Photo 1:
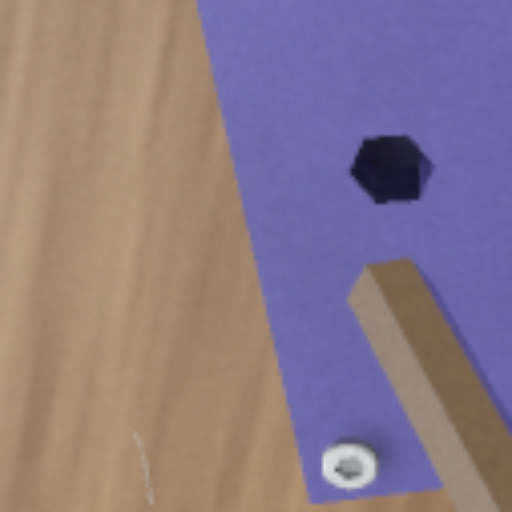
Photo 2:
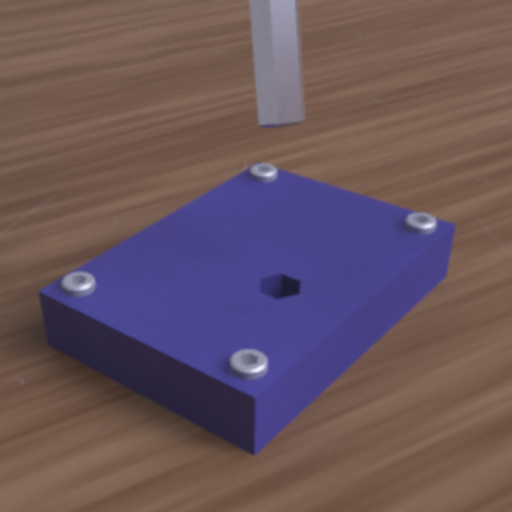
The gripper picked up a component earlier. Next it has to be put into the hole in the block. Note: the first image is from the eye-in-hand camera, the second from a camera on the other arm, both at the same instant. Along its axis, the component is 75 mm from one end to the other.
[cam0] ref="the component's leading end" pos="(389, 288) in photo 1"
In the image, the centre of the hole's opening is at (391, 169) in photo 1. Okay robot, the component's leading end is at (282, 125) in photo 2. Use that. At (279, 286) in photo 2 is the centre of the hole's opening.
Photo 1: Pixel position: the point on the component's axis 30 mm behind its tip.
(493, 480)

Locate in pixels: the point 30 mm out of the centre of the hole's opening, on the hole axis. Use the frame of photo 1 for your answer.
(391, 286)

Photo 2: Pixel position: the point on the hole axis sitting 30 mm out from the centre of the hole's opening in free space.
(285, 136)

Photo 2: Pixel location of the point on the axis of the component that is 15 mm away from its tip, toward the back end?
(276, 28)

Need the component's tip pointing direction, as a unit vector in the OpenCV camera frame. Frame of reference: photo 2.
[0.10, 0.94, 0.34]

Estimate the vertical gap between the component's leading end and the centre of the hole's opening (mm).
32.3 mm

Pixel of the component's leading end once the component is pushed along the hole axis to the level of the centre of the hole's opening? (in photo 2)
(276, 288)

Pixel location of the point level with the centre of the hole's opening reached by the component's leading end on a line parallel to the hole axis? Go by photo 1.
(390, 161)

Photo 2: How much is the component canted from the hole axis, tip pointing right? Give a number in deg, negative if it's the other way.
6

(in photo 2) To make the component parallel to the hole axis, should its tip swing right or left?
left

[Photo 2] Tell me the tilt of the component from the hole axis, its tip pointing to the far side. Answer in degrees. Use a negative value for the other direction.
-18

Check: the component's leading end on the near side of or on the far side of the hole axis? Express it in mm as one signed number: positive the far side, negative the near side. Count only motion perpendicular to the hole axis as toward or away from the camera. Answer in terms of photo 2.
-0.8

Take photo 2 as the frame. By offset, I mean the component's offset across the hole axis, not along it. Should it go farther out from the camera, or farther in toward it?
Farther out from the camera, 0.8 mm.
